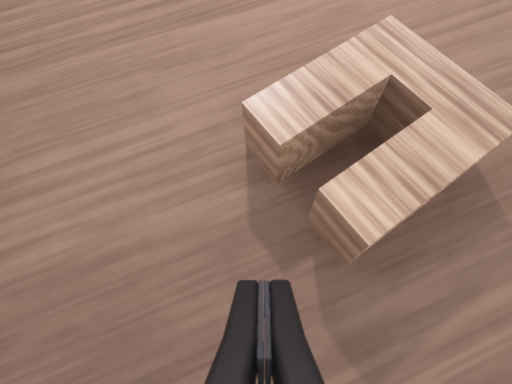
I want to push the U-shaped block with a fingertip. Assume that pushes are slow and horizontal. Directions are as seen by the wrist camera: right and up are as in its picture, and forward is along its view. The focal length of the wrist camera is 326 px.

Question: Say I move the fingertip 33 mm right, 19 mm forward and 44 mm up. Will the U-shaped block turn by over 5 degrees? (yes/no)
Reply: no

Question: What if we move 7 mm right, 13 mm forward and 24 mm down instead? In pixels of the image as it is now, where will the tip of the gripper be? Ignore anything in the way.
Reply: (282, 354)

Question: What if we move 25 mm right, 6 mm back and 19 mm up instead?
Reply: (348, 241)
